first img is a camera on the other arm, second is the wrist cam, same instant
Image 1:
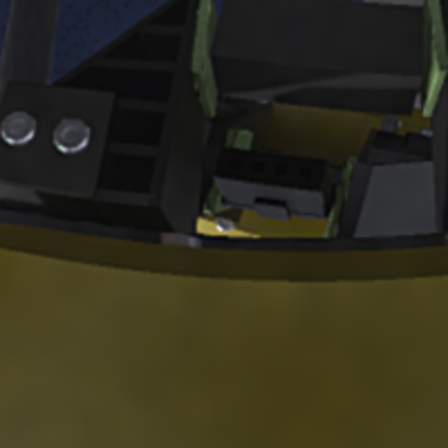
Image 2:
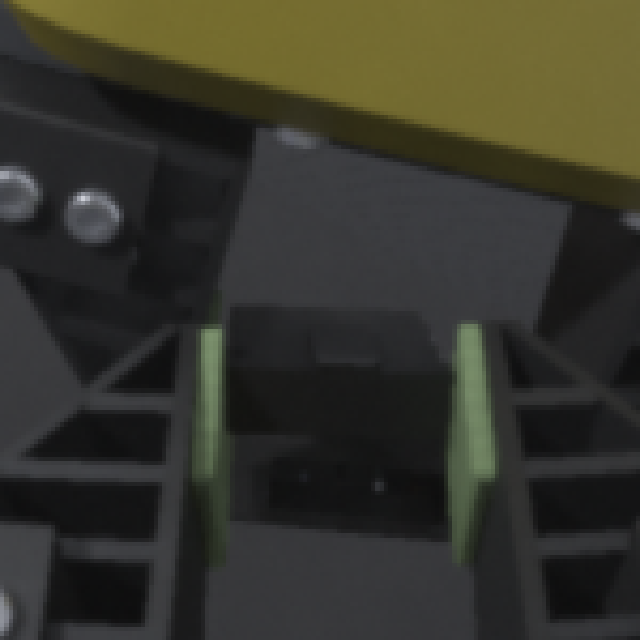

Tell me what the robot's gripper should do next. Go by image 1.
Tilt the held part's rear end 6 deg to the left, pivoting on its leading end. Twist it 2 deg clockwise, as seen from its rear end. Shift the held part 10 mm to the right and 18 mm further from the camera. Then push it straight in.
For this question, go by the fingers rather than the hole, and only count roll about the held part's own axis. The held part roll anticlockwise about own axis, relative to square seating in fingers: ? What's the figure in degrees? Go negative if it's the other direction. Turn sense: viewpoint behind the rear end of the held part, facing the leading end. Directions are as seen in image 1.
-6
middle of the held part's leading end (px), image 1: (269, 168)
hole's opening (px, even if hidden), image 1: (322, 79)
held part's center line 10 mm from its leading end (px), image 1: (276, 189)
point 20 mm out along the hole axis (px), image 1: (320, 125)
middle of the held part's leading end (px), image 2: (324, 336)
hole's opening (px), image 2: (359, 491)
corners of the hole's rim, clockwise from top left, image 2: (273, 455), (455, 474), (443, 524), (265, 506)
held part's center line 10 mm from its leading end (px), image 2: (336, 382)
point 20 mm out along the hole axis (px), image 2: (365, 603)
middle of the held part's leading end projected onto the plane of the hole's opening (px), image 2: (324, 330)
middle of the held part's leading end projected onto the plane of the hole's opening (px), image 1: (269, 165)
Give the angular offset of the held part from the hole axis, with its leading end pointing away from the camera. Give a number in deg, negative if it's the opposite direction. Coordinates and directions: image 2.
-1
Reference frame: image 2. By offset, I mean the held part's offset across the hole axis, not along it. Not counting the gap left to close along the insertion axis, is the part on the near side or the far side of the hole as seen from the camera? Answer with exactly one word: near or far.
near
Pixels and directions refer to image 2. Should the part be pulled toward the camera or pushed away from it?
pushed
